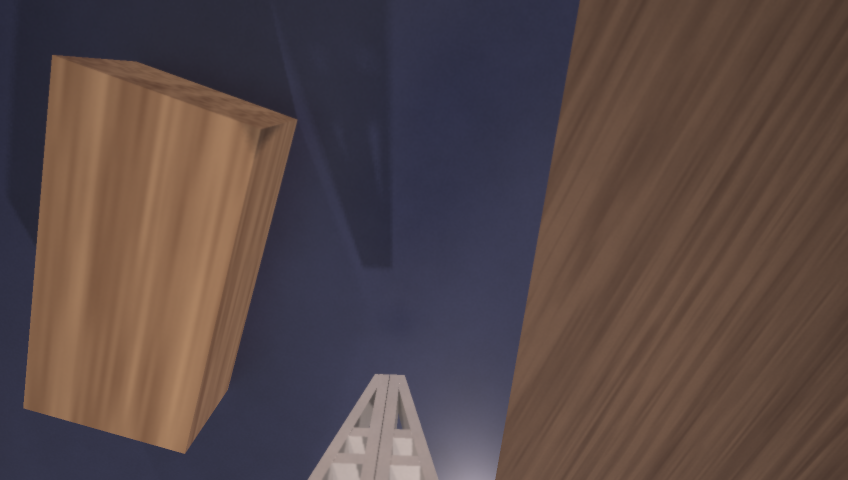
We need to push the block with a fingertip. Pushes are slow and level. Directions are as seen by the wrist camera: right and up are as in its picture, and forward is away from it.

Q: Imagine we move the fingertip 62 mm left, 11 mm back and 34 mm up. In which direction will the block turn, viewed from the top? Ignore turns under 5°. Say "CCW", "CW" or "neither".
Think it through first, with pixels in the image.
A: The push goes from (389, 386) to (174, 280).
In the image, it goes mostly left.
The center of mass is at (161, 263). Projected to the push's height, it's at (152, 269).
The push's line passes through the center of mass.
Pushing left, through the center of mass, slides it with almost no turn.
Answer: neither

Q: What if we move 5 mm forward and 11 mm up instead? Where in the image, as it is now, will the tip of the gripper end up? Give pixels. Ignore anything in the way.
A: (390, 348)
